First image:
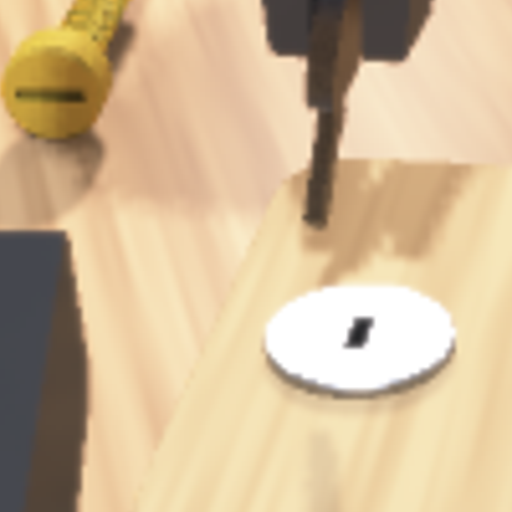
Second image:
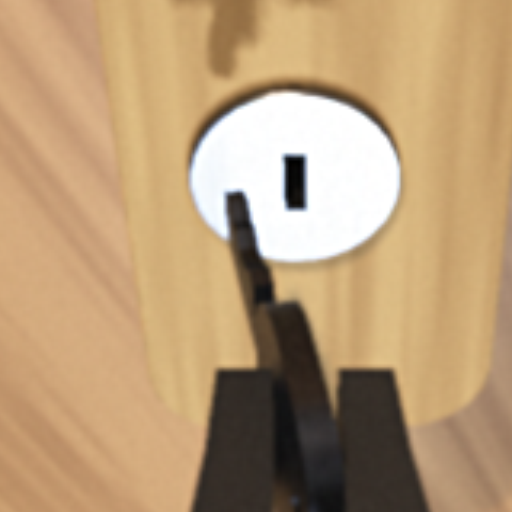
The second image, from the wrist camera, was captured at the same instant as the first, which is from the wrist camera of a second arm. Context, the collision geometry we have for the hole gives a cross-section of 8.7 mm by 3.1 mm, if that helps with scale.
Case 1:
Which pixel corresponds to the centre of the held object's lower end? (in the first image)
[316, 223]
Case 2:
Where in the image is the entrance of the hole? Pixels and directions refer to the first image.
[359, 333]
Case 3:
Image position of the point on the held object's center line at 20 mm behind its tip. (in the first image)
[335, 91]
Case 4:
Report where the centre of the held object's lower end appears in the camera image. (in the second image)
[234, 197]
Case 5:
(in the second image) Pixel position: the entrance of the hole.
[295, 182]
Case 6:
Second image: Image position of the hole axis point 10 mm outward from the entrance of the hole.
[297, 241]
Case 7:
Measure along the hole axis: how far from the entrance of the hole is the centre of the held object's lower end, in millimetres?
11.1 mm
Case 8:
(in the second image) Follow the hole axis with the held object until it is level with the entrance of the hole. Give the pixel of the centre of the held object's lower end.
[234, 131]
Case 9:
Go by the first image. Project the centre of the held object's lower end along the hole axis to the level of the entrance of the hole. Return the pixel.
[321, 299]
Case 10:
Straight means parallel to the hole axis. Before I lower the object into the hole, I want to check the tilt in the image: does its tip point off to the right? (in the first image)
No
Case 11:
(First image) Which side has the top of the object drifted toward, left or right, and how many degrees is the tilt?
Right, 9°
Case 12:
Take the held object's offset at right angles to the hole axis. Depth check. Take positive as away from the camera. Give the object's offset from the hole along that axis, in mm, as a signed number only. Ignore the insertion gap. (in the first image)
+8.6
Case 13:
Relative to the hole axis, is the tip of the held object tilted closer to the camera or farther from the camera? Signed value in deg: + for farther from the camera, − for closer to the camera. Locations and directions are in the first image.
7
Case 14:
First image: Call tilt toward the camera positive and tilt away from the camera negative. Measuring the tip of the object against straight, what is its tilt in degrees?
-7°
